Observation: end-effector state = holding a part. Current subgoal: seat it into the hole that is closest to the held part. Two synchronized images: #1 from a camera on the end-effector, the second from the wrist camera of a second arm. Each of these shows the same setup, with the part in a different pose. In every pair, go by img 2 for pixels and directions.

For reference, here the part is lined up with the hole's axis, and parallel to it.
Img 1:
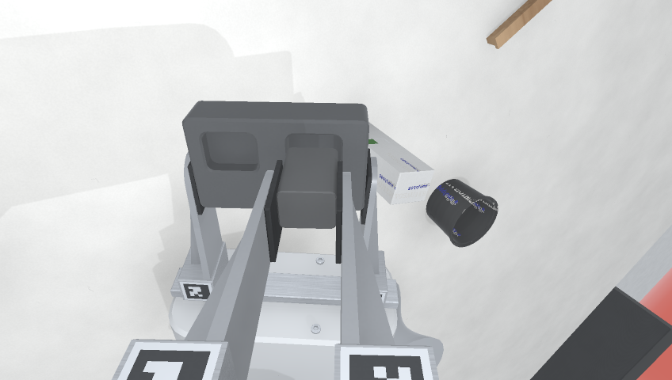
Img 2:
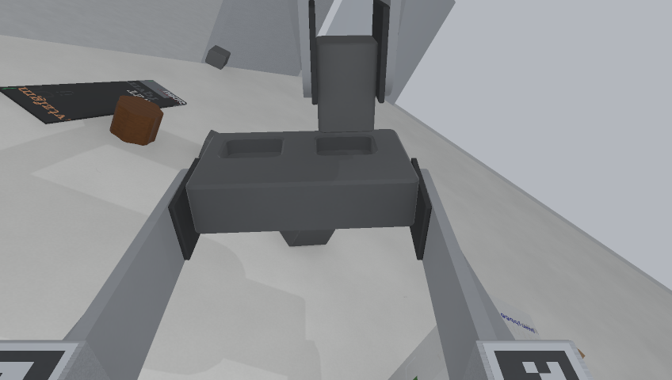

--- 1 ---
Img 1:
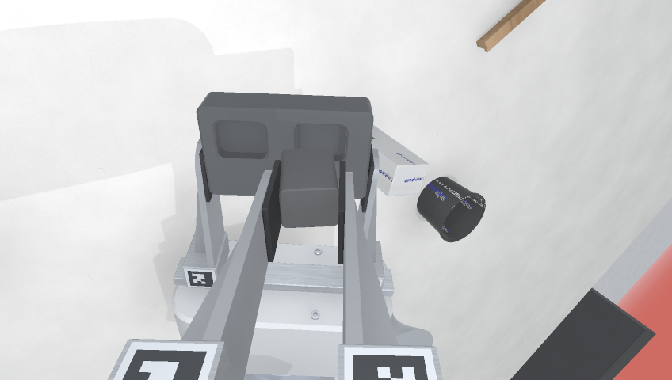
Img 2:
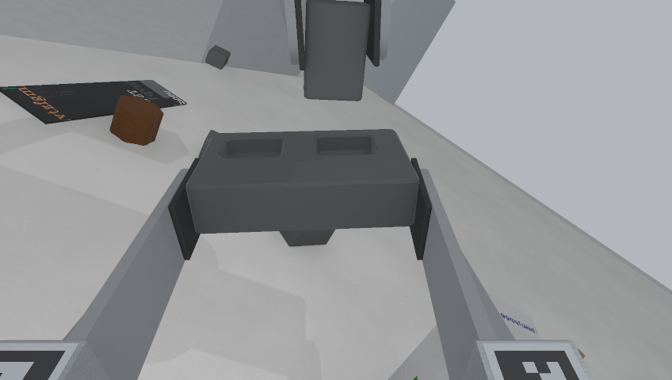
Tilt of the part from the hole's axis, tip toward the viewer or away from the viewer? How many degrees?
Toward, 2°

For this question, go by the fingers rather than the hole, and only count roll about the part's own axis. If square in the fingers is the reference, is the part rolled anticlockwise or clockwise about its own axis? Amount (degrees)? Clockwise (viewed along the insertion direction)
0°

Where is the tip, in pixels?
(331, 94)

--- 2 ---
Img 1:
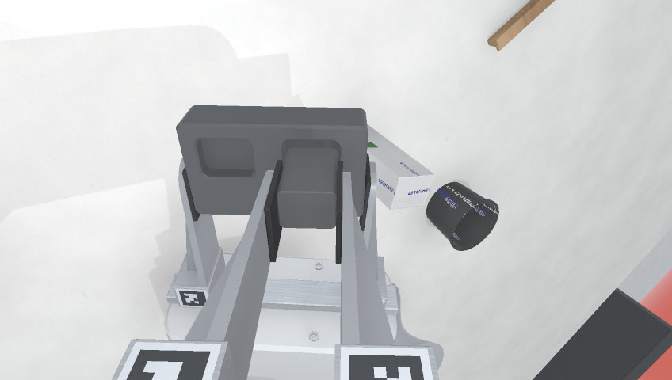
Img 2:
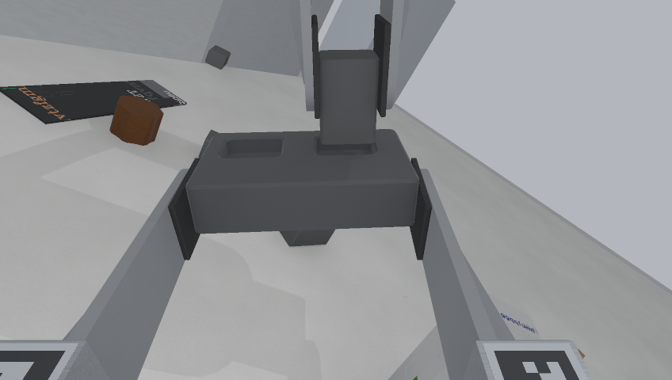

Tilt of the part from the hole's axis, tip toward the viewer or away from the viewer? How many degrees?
0°

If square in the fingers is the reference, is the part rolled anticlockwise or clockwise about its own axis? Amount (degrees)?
0°

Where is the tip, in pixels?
(346, 136)

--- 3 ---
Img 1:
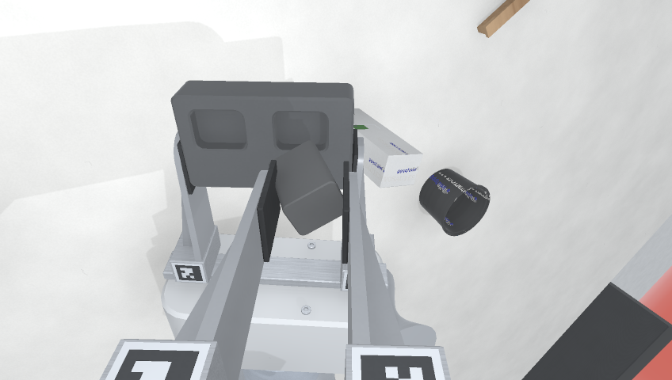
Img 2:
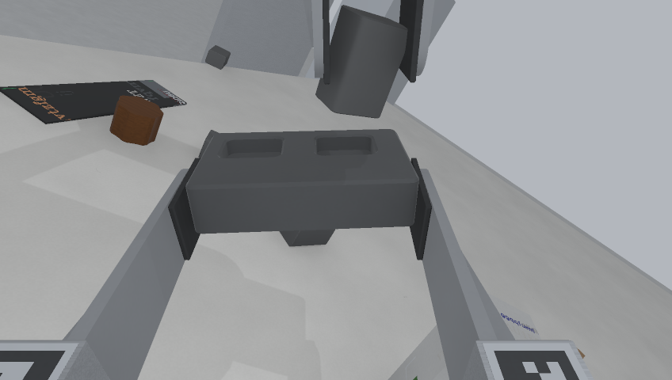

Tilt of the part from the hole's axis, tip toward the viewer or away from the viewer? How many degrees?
Toward, 1°

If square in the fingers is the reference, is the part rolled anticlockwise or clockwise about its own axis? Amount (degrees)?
Anticlockwise, 24°

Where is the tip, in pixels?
(347, 106)
